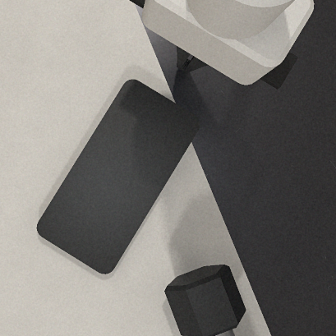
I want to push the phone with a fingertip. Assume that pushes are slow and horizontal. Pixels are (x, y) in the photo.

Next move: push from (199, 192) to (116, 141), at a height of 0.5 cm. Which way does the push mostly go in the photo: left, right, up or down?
left

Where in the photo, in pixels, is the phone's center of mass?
(118, 175)

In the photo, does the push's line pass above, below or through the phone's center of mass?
Above it

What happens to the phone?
It slides, and turns counterclockwise by about 35° (seen from above).
